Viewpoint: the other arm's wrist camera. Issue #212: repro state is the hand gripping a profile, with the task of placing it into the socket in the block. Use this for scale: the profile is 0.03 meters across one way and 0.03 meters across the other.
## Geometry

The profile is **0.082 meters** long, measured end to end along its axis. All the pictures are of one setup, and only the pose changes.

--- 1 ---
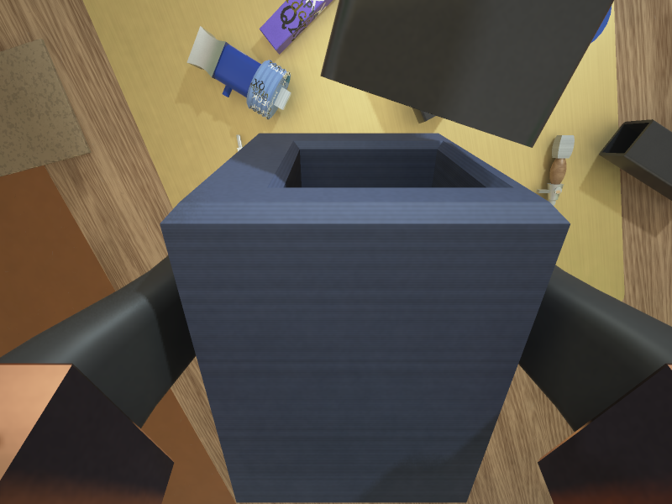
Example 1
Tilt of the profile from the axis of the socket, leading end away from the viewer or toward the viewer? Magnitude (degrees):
toward, 4.6 degrees

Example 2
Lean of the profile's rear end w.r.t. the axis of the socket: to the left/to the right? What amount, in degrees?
right, 16.3 degrees

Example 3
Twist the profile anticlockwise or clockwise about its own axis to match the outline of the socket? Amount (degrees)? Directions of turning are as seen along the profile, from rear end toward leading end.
anticlockwise, 1.5 degrees

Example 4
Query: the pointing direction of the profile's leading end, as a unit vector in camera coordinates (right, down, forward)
[-0.29, 0.85, 0.44]

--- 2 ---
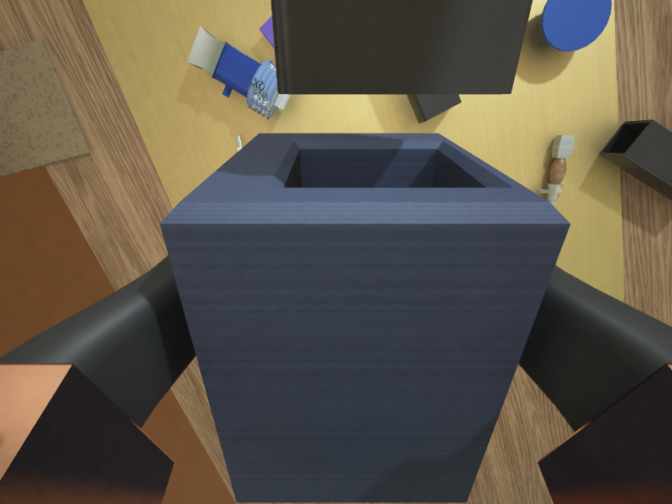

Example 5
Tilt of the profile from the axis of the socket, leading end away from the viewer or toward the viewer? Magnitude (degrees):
away, 0.1 degrees

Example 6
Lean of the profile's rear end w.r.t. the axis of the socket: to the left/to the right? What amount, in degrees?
0.0 degrees

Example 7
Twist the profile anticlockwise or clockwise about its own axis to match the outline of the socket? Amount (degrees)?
0.0 degrees

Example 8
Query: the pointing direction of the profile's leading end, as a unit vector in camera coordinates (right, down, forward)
[0.00, 0.87, 0.49]

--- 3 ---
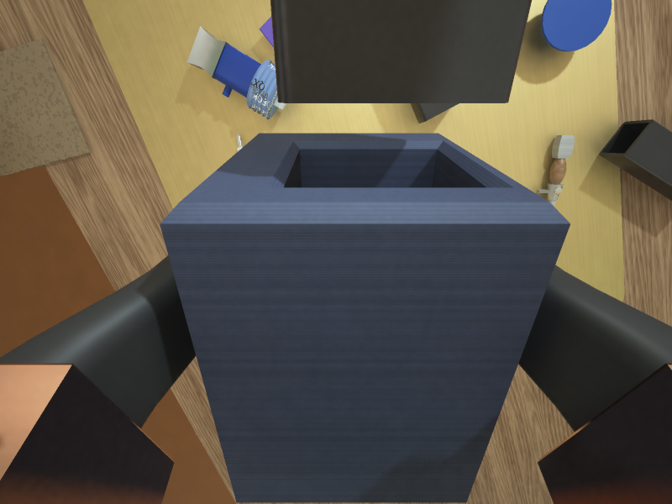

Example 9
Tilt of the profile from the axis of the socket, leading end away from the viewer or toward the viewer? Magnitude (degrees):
0.0 degrees

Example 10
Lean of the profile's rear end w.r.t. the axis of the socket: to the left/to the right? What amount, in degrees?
0.0 degrees

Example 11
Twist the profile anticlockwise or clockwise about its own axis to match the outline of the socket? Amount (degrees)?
0.0 degrees

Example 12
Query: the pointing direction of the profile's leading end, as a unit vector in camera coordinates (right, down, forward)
[0.00, 0.87, 0.48]
